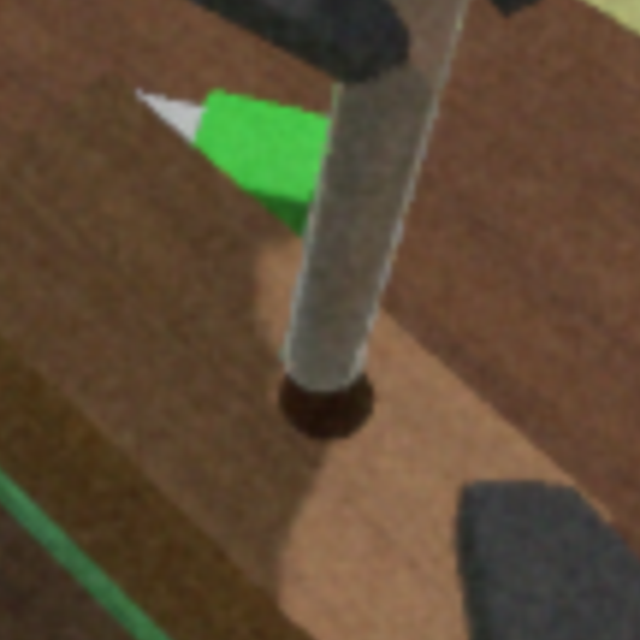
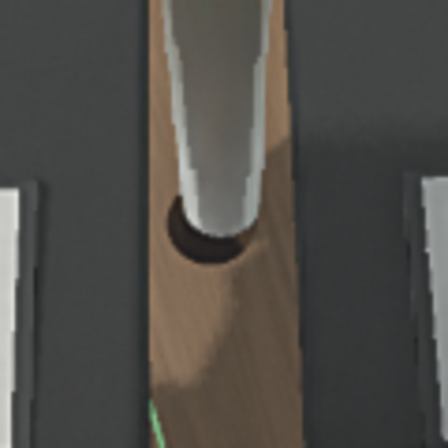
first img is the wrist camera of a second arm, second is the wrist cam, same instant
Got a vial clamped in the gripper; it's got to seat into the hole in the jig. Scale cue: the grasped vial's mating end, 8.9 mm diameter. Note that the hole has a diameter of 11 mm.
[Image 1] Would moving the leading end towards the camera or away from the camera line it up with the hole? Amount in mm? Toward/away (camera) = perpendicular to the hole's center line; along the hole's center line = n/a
away, 1 mm
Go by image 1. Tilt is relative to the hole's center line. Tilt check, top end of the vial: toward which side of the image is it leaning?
Right
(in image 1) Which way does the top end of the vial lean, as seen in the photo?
Right
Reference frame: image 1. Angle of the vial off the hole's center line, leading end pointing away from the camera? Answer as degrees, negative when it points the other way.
2.5
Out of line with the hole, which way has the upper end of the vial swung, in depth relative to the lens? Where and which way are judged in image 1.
Toward the lens
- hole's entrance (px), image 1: (326, 397)
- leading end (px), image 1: (321, 358)
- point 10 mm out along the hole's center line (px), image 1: (333, 357)
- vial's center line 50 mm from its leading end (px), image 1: (379, 125)
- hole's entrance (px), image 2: (211, 222)
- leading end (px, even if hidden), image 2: (221, 202)
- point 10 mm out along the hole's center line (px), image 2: (209, 200)
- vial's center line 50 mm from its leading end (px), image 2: (216, 7)
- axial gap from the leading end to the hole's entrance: 10 mm
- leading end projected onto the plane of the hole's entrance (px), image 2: (222, 225)
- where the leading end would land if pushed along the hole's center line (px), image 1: (315, 400)
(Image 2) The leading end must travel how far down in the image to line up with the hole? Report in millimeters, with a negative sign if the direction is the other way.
0
